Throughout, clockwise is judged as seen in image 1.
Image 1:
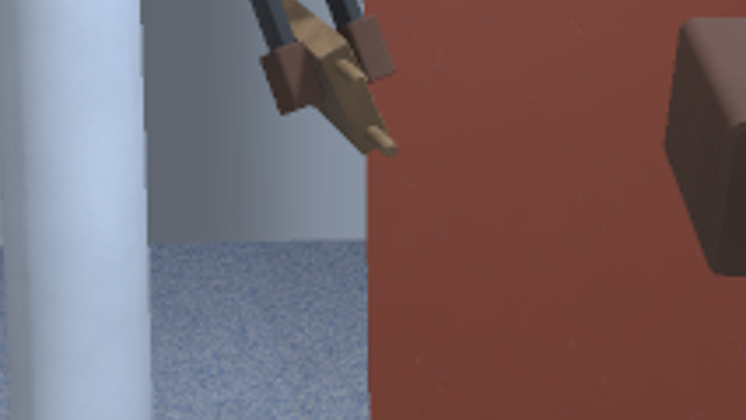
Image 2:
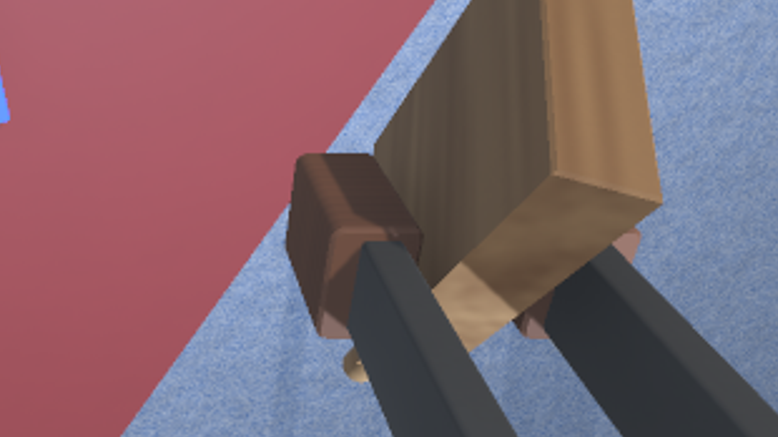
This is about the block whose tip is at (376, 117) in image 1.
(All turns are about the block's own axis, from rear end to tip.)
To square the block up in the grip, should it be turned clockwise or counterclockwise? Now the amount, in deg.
clockwise, 14.6°

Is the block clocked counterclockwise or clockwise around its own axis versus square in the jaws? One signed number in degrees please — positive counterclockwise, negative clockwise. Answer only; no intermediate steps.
+14.6
